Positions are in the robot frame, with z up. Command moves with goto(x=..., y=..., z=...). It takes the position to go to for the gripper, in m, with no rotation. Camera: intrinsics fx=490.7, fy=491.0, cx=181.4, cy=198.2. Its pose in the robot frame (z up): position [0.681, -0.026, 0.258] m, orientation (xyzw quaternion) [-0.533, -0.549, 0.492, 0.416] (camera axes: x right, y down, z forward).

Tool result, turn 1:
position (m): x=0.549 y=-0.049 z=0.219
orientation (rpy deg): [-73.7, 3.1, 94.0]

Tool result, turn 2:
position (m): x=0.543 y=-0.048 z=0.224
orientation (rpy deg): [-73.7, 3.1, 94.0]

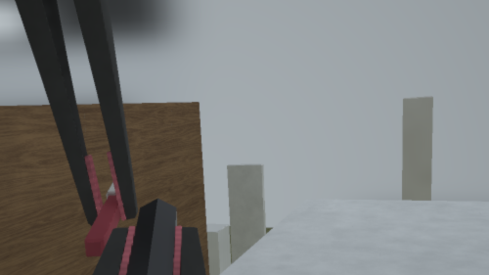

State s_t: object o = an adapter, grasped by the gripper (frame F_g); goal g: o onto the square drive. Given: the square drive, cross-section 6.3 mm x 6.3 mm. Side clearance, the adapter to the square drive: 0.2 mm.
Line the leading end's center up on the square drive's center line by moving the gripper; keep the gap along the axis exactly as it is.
goto(x=0.543, y=-0.070, z=0.214)

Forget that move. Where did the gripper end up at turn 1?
x=0.549 y=-0.049 z=0.219

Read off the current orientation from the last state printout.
[-73.7, 3.1, 94.0]
